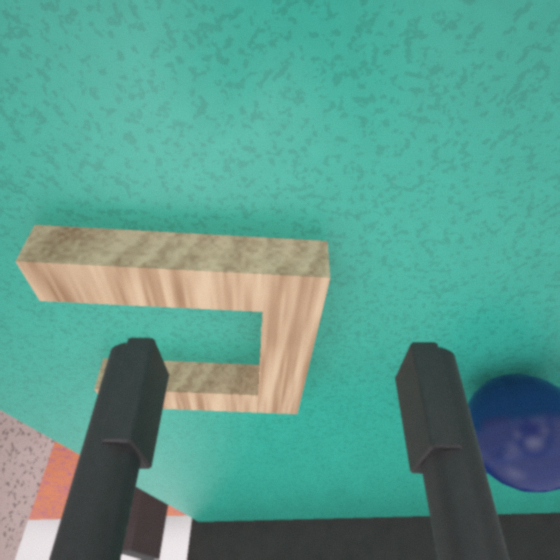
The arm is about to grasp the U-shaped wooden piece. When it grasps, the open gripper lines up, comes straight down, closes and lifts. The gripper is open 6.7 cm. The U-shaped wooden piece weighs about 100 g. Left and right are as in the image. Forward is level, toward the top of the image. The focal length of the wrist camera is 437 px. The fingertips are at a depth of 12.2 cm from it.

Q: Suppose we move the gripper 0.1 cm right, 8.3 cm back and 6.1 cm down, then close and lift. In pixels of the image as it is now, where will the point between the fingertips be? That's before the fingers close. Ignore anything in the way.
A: [285, 332]

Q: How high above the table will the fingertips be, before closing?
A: 1.0 cm

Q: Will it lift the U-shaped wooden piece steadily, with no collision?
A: Yes
